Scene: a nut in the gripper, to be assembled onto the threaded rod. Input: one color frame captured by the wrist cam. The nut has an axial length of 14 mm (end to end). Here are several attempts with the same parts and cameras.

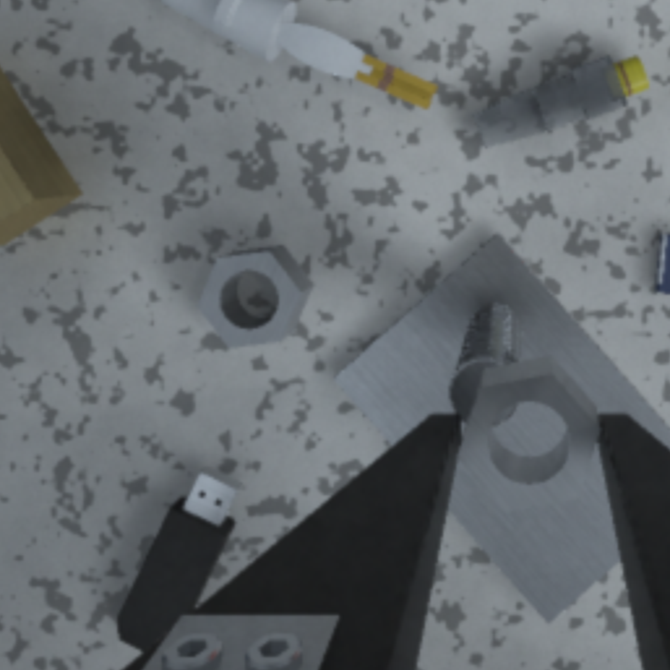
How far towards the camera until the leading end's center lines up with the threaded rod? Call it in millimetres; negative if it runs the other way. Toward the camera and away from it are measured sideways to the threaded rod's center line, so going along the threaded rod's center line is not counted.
4.4
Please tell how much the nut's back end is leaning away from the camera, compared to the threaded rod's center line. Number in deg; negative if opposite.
0.4
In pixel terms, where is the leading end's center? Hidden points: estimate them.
x=529, y=418
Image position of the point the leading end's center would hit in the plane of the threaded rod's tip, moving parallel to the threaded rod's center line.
x=529, y=418
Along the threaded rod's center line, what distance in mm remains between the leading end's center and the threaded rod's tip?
0.3 mm

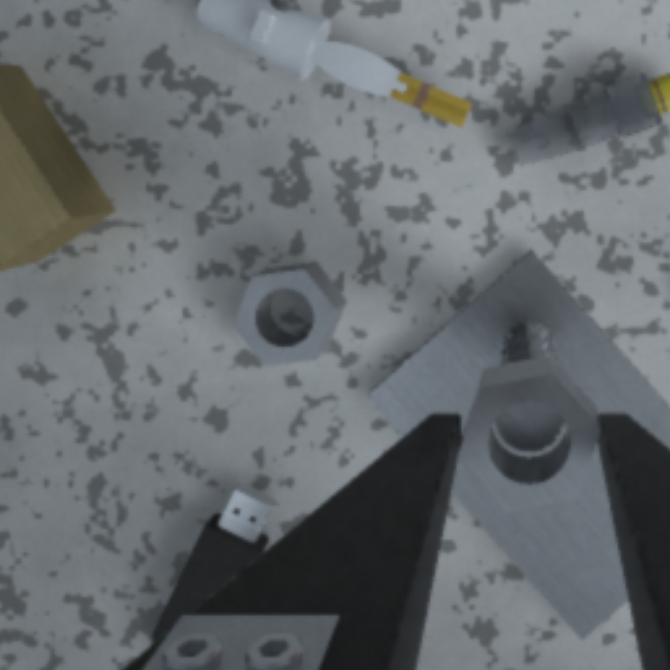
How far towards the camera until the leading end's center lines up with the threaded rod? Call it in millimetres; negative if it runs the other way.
0.0
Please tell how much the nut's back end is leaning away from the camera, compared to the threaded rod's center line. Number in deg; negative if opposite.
0.0
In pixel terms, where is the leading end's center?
x=529, y=418
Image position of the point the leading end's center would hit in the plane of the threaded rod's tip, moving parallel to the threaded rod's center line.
x=529, y=418
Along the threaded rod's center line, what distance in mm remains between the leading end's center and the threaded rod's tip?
0.4 mm

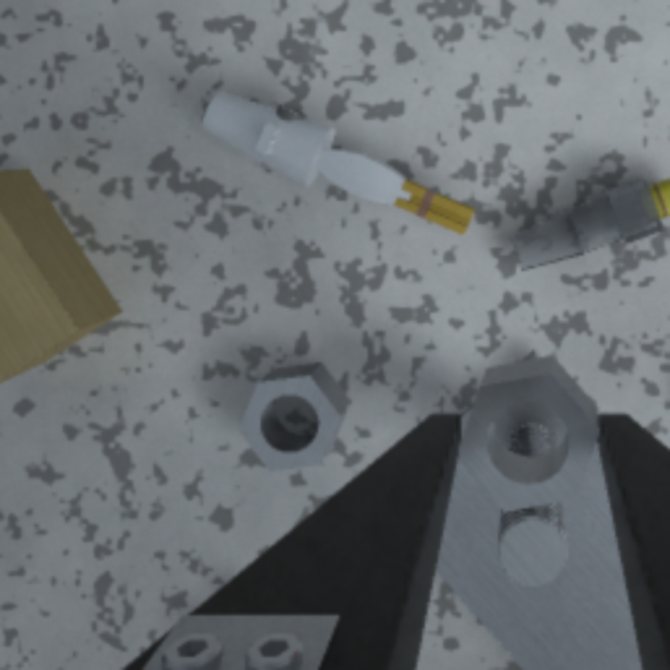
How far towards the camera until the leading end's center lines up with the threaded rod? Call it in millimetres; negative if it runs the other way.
-30.6
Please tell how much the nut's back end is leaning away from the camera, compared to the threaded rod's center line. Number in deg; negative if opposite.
-0.4
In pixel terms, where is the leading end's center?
x=531, y=419
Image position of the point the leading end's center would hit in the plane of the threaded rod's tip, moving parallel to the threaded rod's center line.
x=531, y=414
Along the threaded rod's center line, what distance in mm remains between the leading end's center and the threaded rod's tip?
2.7 mm

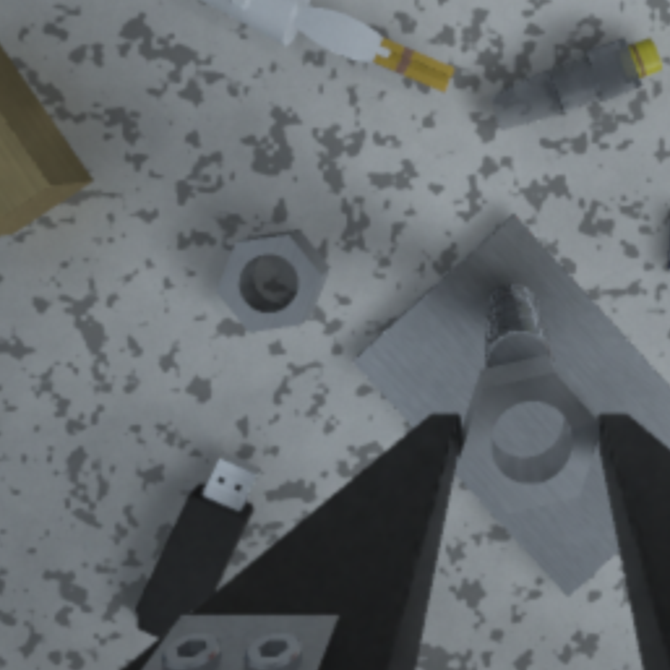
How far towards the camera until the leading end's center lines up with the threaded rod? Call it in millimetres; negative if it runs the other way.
10.5
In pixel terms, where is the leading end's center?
x=525, y=419
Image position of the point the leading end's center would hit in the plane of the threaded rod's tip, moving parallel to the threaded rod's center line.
x=525, y=413
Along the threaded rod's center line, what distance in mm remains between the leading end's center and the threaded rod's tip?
3.6 mm

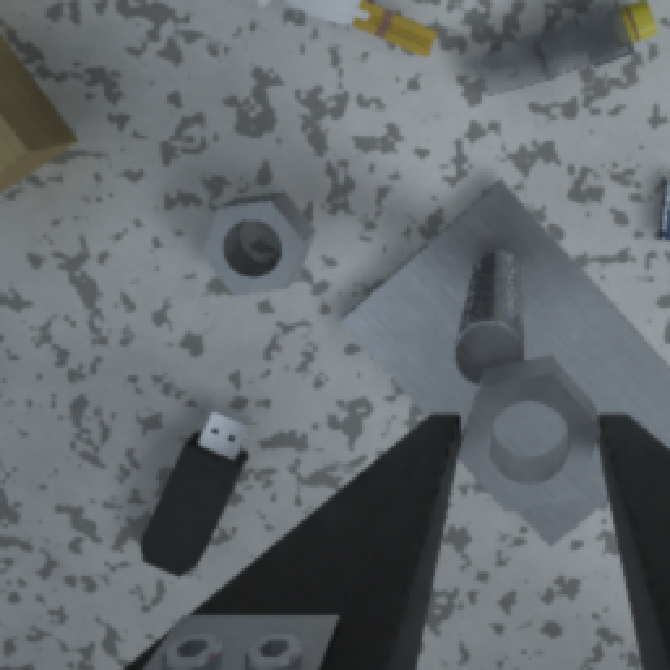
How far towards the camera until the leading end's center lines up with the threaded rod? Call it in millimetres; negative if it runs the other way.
12.4
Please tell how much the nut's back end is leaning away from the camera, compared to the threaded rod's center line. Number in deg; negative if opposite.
-7.1
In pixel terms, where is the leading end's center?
x=529, y=418
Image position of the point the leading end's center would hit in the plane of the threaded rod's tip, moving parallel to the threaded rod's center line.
x=529, y=411
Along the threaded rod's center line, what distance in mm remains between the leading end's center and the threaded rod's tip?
3.5 mm

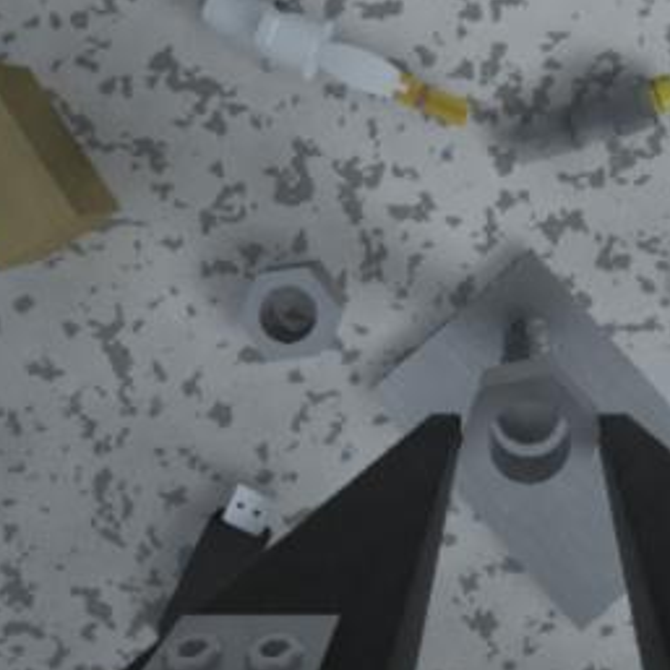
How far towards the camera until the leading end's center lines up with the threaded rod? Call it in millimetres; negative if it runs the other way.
0.0
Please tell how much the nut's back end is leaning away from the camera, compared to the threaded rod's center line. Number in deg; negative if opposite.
0.2
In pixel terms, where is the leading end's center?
x=529, y=418
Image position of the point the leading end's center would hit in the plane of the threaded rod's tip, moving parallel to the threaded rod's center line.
x=529, y=412
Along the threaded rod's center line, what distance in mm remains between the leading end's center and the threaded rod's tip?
4.2 mm

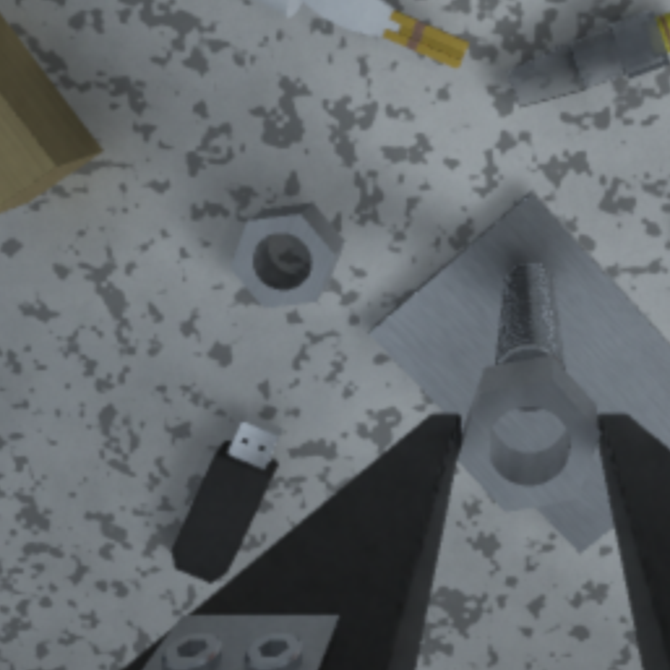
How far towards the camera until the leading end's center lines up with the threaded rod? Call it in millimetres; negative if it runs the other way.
7.7
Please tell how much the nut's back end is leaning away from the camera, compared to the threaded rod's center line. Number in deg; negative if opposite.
-3.4
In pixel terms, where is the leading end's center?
x=529, y=416
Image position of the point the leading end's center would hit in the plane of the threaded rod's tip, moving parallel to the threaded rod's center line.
x=529, y=412
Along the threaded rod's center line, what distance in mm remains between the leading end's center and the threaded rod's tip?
1.4 mm

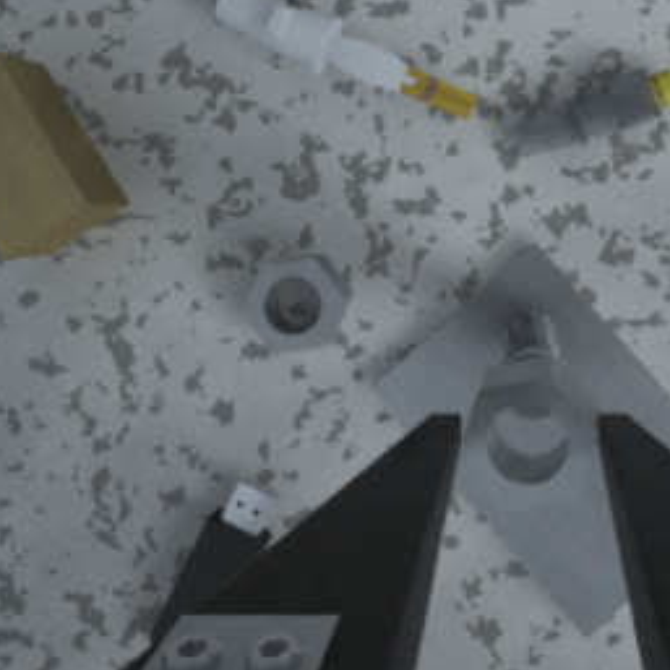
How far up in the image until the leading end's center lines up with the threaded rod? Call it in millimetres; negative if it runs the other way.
6.1
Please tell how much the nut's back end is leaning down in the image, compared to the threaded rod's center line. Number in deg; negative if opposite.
7.1
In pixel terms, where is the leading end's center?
x=532, y=417
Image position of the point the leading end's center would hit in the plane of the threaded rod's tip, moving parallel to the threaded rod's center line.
x=532, y=413
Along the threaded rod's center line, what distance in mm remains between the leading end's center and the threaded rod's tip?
Hard to tell from nearly end-on: about 0 to 7 mm. A look from the side would help.
